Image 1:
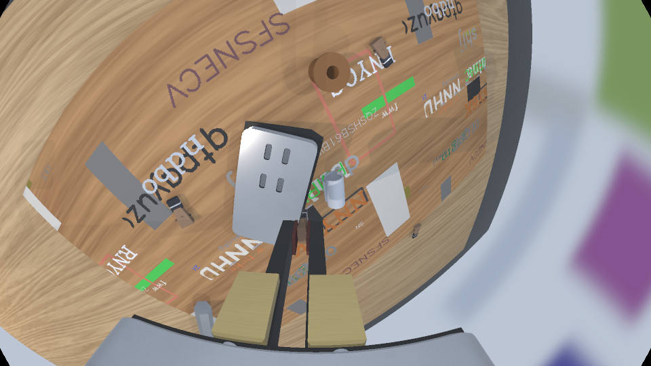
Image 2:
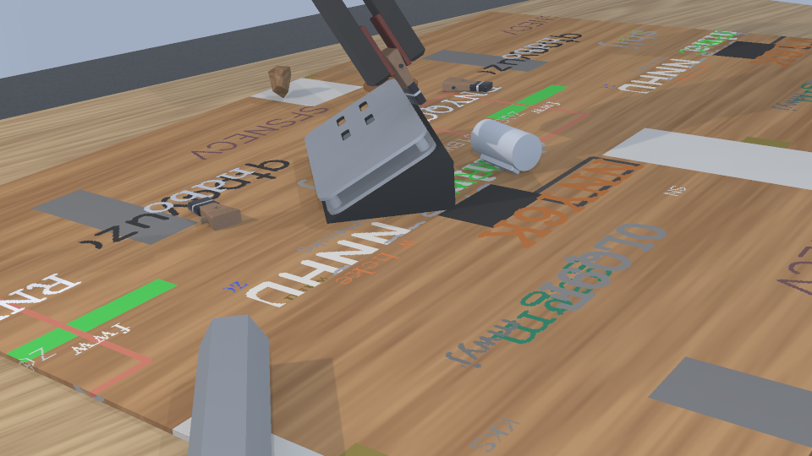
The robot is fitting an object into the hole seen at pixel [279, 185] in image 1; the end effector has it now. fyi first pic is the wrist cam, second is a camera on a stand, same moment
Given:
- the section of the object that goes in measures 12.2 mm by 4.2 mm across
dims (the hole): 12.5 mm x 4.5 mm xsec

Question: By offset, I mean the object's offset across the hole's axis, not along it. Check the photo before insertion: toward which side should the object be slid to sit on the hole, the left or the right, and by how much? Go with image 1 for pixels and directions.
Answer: The left, 27.2 mm

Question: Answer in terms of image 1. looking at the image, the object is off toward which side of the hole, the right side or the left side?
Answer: the right side

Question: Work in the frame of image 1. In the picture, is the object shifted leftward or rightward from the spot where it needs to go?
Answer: It's shifted rightward.

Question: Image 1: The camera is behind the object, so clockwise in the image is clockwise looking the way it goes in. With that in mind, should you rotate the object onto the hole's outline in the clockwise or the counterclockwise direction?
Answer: Rotate it in the clockwise direction.

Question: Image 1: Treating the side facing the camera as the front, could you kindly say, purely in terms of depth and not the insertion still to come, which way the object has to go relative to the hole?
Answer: Toward the front

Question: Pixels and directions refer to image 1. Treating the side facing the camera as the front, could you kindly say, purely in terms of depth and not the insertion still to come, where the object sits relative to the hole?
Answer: Behind it

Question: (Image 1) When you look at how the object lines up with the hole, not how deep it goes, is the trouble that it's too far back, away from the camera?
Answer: Yes
